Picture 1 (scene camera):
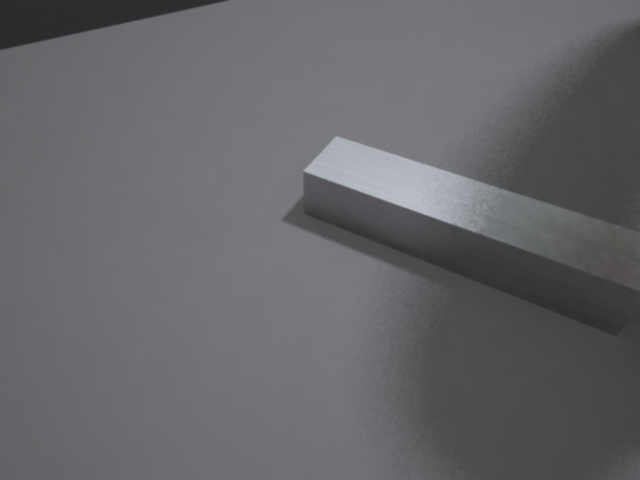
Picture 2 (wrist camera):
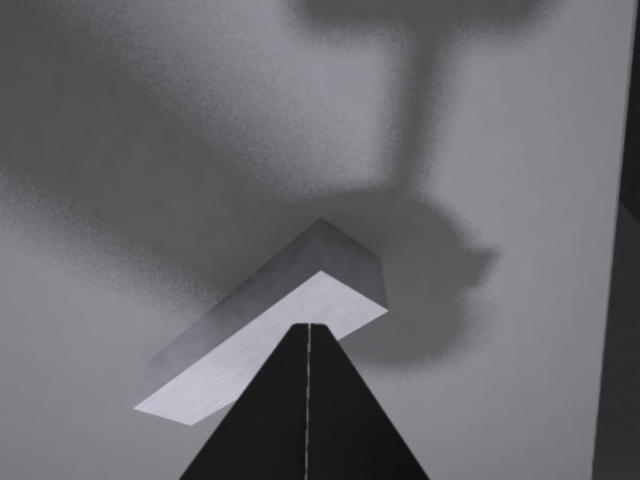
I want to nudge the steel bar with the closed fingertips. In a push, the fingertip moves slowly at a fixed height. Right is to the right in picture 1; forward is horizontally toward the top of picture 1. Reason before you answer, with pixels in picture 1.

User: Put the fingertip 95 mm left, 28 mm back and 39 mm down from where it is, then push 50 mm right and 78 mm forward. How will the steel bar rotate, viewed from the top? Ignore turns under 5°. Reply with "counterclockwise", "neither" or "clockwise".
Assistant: Center of mass: [459, 224]
Path: [446, 300] to [510, 181]
Looking along the push, its line passes 11 mm right of the center of mass.
Pushing on the right turns it counterclockwise.
Answer: counterclockwise
